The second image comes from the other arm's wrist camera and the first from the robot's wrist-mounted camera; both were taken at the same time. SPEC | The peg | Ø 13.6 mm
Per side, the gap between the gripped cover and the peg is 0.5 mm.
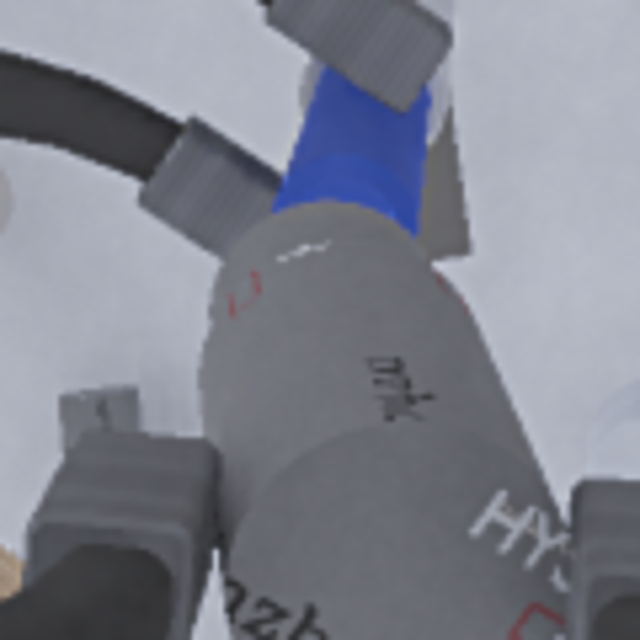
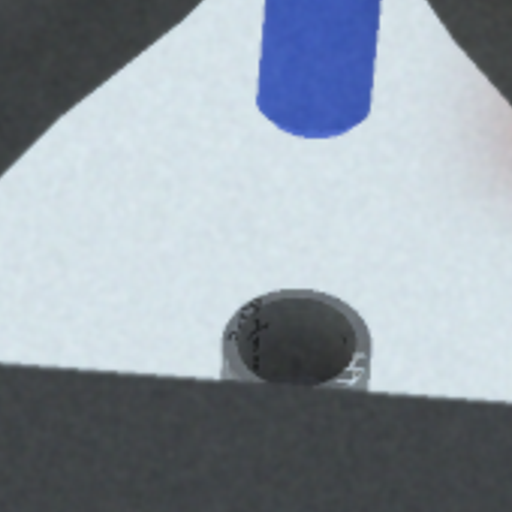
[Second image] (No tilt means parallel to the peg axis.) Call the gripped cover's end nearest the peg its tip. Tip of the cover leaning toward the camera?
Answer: Yes

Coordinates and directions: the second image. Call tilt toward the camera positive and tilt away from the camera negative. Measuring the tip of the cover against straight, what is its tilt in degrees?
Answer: +9.2°

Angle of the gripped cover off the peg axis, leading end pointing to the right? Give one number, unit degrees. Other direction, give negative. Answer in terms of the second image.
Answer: -1.9

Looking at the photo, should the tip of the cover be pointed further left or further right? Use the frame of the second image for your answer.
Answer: It should be pointed further right.

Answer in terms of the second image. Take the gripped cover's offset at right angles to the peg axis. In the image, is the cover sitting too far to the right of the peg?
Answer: Yes
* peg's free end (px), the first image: [343, 230]
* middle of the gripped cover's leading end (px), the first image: [325, 310]
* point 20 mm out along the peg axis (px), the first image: [330, 287]
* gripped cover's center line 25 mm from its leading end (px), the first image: [357, 426]
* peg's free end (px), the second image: [312, 118]
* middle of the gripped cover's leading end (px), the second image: [297, 340]
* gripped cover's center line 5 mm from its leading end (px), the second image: [295, 372]
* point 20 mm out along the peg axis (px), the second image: [298, 269]
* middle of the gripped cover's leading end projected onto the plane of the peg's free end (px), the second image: [317, 119]
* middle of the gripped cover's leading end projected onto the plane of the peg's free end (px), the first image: [345, 223]

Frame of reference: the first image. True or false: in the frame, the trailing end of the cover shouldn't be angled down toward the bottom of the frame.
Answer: True

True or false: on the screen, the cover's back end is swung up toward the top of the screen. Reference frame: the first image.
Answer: False
